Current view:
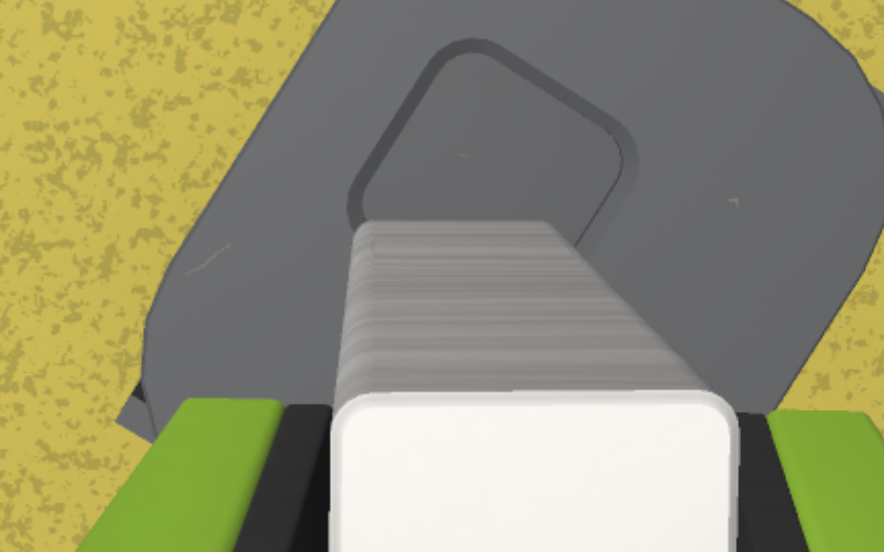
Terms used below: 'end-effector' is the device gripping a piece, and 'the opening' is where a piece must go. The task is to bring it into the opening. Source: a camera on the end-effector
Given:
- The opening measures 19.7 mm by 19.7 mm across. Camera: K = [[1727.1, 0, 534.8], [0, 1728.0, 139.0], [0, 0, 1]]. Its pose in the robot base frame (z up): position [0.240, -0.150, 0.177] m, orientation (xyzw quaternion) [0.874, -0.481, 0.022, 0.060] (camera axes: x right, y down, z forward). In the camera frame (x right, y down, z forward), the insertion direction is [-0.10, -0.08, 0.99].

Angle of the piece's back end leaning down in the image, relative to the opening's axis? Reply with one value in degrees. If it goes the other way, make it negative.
-2
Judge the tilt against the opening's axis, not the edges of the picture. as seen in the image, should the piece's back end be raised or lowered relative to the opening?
it should be lowered.
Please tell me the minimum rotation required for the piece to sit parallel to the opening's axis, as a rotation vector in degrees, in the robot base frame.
[1, -1, 0]
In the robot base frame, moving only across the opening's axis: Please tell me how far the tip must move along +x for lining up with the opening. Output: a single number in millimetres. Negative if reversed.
+8.8
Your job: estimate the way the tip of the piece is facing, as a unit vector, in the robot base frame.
[-0.02, -0.02, -1.00]
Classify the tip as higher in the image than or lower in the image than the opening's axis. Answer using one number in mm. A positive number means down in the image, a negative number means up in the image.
+7.2
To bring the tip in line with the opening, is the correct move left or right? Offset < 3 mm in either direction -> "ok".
Right
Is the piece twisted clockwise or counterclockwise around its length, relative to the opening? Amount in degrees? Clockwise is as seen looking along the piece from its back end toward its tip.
32 degrees counterclockwise
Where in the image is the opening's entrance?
(494, 184)
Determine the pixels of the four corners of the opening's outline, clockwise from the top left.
(461, 38), (639, 151), (526, 329), (346, 218)
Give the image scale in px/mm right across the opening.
10.8
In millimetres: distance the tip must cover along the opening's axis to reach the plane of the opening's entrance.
Can't tell exactly from nearly end-on: probably 15 to 32 mm. A look from the side would settle it.
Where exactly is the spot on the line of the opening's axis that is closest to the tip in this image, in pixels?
(522, 227)
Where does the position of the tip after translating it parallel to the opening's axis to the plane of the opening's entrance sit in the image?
(440, 262)
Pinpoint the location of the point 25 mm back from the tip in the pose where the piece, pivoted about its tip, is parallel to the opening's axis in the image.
(477, 399)
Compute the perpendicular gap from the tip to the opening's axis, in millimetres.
8.8
